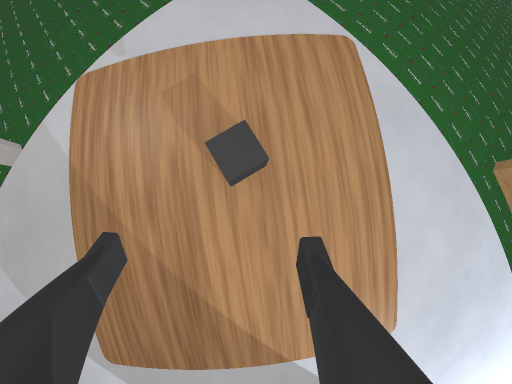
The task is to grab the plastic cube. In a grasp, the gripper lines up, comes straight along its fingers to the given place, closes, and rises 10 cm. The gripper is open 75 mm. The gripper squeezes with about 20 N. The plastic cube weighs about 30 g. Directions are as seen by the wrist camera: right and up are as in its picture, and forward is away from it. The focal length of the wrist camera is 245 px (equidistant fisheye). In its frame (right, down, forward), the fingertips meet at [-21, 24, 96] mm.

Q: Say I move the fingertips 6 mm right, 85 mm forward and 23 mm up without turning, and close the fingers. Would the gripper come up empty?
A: Yes
